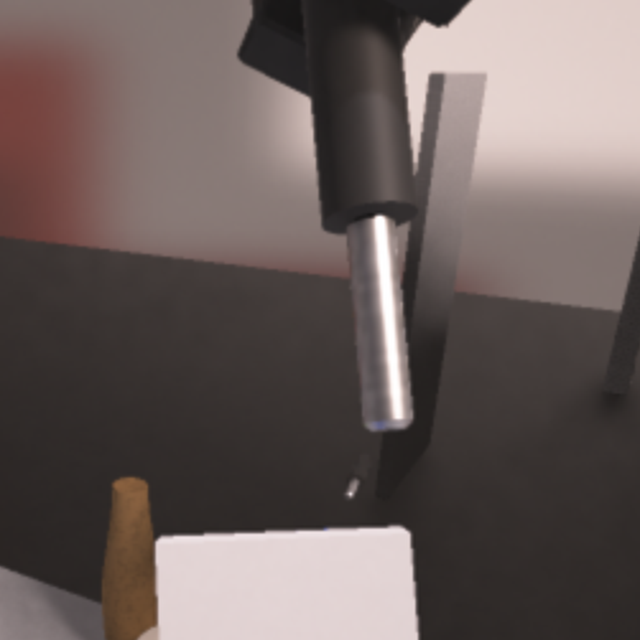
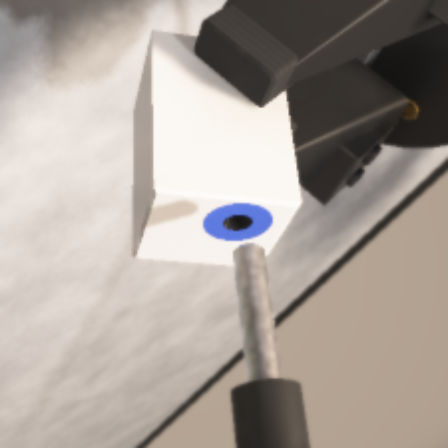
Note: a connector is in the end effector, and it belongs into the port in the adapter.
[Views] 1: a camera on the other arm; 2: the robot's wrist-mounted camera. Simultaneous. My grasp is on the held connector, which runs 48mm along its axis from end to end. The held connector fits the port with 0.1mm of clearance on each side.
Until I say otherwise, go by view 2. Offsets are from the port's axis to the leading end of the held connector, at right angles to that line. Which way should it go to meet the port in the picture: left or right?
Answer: Left

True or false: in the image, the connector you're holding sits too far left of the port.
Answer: False

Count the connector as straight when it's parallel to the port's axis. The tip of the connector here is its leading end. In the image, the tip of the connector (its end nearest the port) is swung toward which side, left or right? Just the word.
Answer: left

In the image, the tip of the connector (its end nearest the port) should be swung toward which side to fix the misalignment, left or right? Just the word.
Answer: right

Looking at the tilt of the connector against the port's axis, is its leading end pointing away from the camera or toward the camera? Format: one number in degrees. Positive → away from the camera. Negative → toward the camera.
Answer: -2

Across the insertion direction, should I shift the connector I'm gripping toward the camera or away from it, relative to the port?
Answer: I should shift it away from the camera.

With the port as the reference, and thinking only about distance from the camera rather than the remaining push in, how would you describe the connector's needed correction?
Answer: Further from the camera
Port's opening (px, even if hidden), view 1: (314, 532)
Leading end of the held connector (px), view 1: (388, 429)
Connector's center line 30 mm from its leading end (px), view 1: (356, 83)
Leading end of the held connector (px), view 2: (248, 248)
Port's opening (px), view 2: (237, 222)
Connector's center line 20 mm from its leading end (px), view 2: (267, 406)
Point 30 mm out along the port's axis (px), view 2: (256, 437)
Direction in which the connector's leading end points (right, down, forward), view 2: [-0.06, -0.89, 0.45]
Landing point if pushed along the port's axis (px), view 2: (242, 193)
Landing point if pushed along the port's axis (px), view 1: (396, 529)

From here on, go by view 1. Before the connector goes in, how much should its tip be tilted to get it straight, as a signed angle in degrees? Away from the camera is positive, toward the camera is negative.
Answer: -3°
